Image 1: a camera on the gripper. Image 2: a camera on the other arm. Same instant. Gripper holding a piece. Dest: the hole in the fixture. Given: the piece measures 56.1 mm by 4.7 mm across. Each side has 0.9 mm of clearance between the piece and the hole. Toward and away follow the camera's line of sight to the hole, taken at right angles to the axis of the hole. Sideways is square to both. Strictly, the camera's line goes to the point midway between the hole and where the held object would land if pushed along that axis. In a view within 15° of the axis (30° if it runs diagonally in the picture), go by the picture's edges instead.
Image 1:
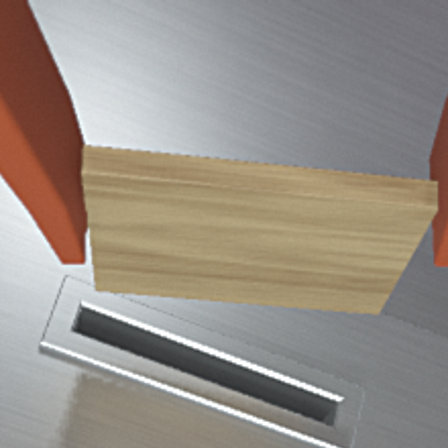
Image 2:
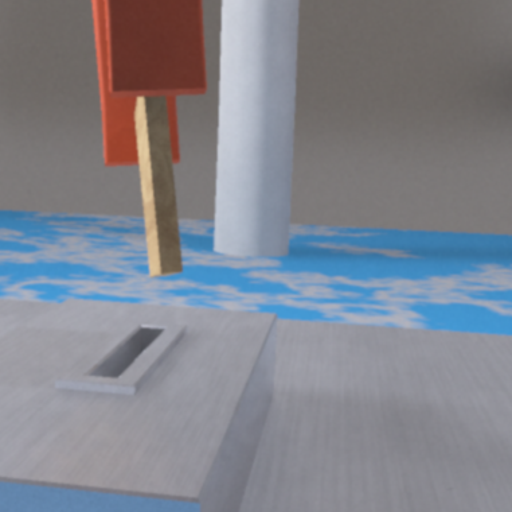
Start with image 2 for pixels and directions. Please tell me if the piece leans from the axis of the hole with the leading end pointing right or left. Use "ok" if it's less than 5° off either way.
right
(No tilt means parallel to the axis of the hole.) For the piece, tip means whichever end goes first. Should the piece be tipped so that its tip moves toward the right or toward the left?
Its tip should move toward the left.
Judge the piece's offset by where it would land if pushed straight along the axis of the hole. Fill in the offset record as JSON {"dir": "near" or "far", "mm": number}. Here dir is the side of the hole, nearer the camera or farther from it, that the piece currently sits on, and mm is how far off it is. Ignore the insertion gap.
{"dir": "near", "mm": 1.2}
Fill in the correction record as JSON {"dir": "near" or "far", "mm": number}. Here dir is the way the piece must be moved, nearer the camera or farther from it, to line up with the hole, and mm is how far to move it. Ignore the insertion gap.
{"dir": "far", "mm": 1.2}
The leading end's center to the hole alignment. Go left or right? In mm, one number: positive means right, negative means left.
-7.5
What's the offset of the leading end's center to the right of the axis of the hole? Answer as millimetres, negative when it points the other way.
7.5
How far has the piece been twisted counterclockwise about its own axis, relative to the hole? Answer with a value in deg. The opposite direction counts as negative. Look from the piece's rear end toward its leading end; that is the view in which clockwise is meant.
14
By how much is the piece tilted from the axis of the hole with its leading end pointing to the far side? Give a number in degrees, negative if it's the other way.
-9
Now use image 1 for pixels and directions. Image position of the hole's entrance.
(211, 366)
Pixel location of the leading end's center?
(240, 292)
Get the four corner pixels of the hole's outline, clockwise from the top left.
(82, 303), (340, 399), (333, 425), (73, 330)
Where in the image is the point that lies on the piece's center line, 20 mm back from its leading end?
(250, 246)
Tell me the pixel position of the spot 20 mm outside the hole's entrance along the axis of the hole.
(234, 320)
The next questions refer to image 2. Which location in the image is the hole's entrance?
(130, 348)
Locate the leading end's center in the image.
(164, 275)
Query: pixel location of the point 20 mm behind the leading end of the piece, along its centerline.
(156, 192)
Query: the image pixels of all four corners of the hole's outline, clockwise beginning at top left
(86, 374), (142, 325), (165, 326), (116, 377)
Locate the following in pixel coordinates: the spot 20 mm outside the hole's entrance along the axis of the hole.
(133, 265)
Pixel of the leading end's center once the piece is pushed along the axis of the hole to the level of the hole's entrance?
(161, 350)
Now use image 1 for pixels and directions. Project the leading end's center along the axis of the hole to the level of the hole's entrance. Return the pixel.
(218, 335)
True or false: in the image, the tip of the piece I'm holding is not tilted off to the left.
True
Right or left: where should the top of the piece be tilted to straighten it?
right
